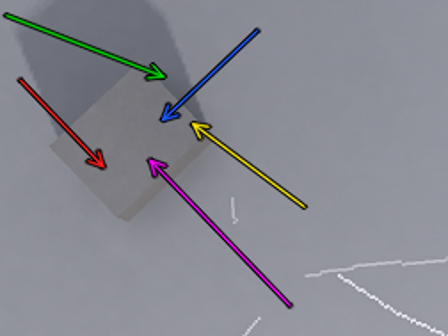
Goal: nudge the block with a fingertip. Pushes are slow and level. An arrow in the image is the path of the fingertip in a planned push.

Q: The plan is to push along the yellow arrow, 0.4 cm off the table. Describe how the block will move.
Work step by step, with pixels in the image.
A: The push goes from (304, 207) to (193, 124).
In the image, it goes mostly left.
The center of mass is at (134, 143).
The push's line passes above the center of mass.
Pushing left, above the center of mass, turns it counterclockwise.
Answer: It slides, and turns counterclockwise by about 35° (seen from above).
